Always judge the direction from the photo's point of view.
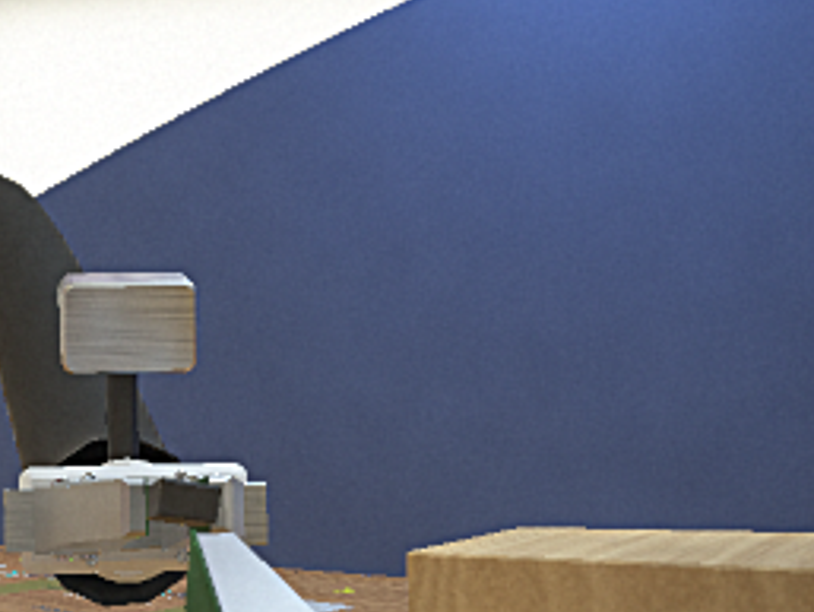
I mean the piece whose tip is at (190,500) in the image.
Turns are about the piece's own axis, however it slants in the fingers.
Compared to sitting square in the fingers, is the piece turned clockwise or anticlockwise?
Clockwise
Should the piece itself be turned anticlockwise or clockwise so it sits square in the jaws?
Anticlockwise
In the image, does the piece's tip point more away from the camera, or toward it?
Toward
